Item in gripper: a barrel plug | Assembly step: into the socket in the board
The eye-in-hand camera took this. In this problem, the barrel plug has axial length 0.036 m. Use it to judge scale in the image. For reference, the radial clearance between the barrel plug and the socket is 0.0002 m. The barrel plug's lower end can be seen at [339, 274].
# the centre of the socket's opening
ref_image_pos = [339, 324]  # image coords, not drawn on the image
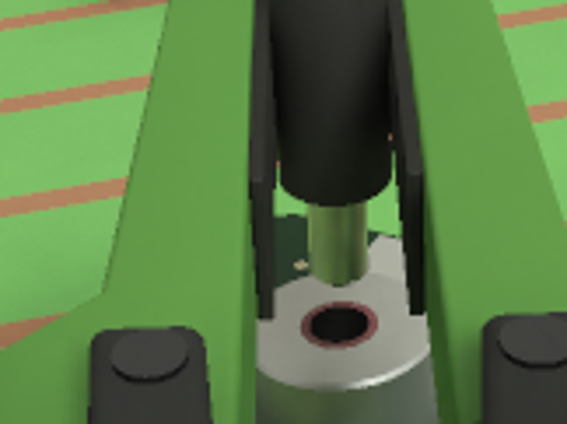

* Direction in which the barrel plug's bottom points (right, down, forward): [0.06, 0.88, 0.46]
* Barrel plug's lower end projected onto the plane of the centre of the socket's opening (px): [346, 340]
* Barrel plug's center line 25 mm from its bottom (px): [328, 38]
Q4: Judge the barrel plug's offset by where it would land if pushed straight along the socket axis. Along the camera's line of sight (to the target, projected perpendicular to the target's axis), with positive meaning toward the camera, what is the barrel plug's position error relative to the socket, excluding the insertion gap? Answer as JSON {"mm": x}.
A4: {"mm": 2.7}
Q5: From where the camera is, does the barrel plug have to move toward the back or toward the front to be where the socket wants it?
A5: back
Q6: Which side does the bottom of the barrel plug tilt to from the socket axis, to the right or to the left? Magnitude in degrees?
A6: Left, 2 deg
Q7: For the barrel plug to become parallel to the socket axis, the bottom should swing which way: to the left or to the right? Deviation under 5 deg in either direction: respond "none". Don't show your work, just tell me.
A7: none
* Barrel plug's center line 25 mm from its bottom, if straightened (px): [316, 34]
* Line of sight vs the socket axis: 54 deg
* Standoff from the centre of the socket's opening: 7.6 mm
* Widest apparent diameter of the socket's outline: 61 px
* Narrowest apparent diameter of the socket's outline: 36 px
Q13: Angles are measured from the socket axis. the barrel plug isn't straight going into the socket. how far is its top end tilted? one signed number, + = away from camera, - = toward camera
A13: -2°
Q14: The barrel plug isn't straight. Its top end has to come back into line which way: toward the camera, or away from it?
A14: away
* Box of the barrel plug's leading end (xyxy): [319, 262, 360, 286]
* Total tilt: 3 deg
